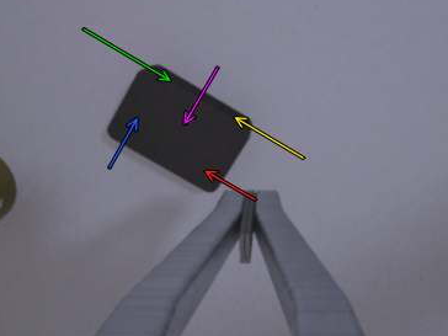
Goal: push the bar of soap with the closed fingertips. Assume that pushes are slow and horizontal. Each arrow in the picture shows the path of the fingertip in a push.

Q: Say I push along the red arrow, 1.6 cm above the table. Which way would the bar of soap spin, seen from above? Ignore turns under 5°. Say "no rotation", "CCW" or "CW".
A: CW

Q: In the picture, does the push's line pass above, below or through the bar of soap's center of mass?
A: Below it

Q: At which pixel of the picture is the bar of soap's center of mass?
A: [182, 127]

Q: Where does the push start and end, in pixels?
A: From [255, 199] to [206, 171]
